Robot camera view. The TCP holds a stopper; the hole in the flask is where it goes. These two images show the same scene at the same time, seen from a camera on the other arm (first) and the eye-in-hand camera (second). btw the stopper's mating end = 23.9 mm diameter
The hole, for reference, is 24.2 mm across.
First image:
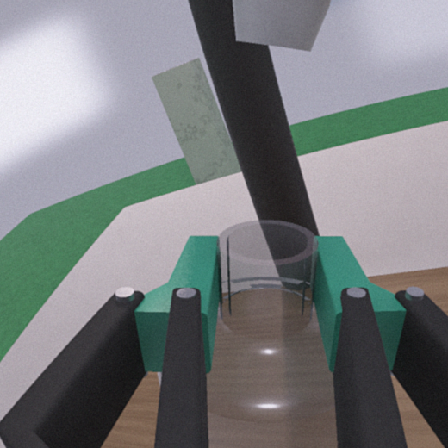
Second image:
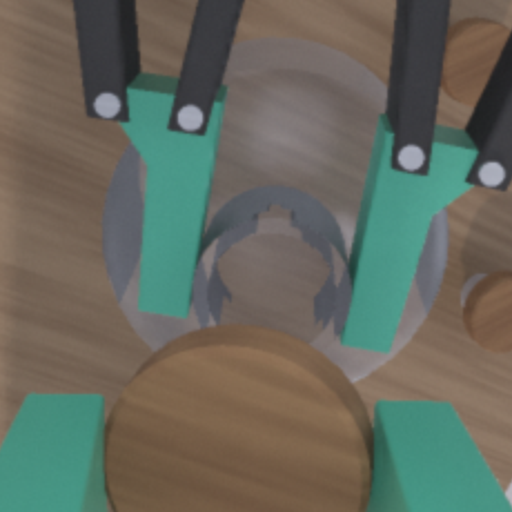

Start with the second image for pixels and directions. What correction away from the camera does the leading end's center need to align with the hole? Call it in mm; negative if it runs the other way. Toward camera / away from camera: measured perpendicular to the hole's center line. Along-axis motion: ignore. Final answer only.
4
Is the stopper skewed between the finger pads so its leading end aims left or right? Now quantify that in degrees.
12° right
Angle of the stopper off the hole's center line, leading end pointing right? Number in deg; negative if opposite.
8
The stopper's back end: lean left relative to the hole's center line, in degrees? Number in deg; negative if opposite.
8
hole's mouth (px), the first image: (267, 240)
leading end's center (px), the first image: (273, 45)
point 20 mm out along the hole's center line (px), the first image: (268, 175)
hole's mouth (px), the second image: (271, 295)
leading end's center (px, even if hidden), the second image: (264, 397)
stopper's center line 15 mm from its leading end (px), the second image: (246, 442)
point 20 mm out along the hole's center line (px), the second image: (269, 333)
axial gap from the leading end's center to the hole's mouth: 56 mm
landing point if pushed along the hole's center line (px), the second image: (272, 274)
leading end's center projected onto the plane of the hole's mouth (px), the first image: (270, 246)
